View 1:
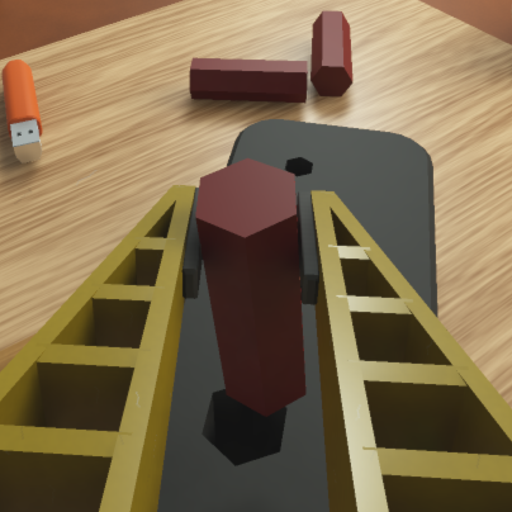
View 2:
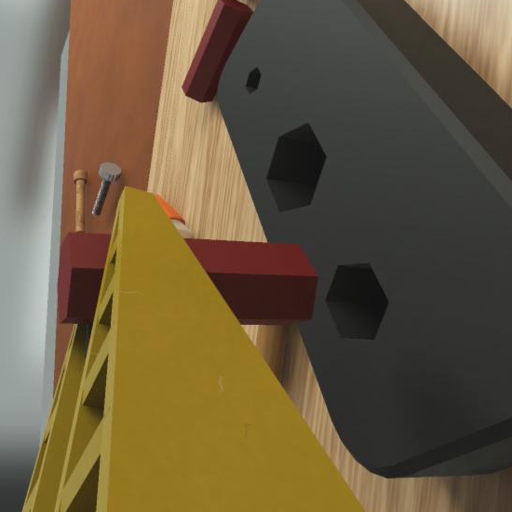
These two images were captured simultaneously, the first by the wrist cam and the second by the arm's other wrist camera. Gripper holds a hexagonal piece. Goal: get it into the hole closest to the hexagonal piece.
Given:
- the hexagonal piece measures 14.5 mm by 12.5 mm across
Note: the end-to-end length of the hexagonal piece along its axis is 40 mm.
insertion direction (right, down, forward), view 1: [0.03, 0.82, 0.57]
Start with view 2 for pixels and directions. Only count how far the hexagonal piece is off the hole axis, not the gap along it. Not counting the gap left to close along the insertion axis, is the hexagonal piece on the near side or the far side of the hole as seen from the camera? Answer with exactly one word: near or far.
near
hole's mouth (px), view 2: (354, 301)
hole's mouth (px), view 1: (245, 421)
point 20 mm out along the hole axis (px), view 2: (261, 293)
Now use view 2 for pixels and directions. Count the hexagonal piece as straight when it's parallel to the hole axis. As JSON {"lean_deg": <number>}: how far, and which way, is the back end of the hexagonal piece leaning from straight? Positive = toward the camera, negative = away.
{"lean_deg": -3}
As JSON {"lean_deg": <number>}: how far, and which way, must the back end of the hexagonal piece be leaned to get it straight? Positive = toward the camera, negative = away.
{"lean_deg": 3}
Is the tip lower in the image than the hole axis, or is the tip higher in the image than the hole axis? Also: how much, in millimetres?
higher, 2 mm
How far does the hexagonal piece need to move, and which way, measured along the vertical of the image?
2 mm toward the bottom
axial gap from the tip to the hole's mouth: 16 mm
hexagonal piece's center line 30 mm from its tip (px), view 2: (125, 280)
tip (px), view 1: (266, 373)
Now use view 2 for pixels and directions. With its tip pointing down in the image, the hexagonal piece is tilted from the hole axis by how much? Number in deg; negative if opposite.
-3
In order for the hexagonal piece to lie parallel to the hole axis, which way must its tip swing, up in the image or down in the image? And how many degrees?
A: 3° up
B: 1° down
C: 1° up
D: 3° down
D
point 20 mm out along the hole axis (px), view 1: (244, 353)
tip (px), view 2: (292, 285)
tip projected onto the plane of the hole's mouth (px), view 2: (367, 292)
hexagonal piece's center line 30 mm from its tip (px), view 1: (252, 247)
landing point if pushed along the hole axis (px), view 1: (265, 426)
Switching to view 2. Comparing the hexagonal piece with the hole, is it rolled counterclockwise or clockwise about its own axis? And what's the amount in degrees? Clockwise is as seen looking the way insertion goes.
counterclockwise, 10°
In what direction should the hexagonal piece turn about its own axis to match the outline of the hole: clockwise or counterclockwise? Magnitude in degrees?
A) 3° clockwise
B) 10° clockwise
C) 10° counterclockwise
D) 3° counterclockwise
B
